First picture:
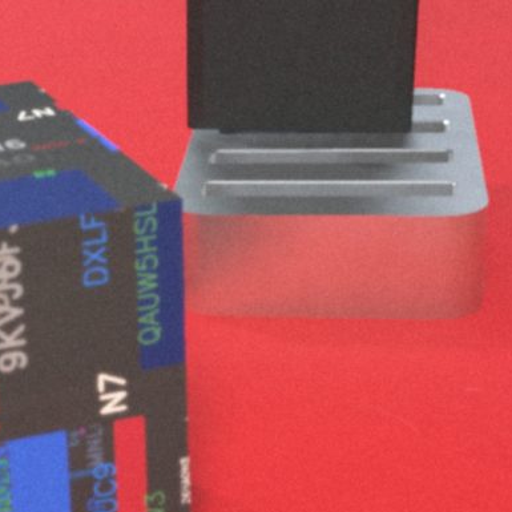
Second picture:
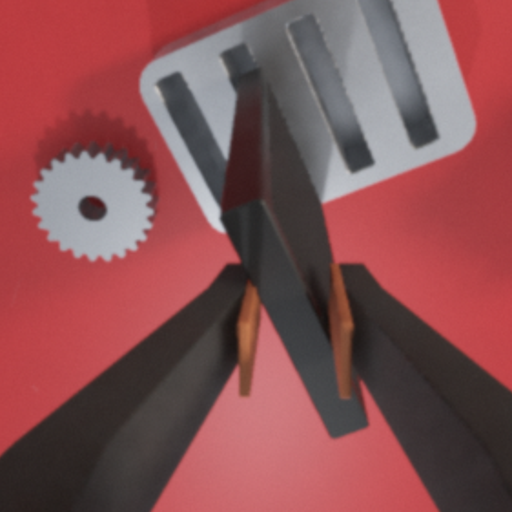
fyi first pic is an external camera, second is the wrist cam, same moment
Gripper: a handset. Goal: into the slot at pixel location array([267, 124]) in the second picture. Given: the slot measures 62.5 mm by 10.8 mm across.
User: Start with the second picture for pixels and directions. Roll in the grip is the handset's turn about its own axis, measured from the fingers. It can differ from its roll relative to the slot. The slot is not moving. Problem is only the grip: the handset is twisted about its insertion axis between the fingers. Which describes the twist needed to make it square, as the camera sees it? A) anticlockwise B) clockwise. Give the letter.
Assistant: B

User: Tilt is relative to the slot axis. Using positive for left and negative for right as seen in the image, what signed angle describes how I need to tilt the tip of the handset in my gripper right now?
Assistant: -2°

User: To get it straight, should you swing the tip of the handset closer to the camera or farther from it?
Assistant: closer

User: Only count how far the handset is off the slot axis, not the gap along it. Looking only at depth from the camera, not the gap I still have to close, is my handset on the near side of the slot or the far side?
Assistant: It's on the far side.

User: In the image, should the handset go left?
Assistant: Yes
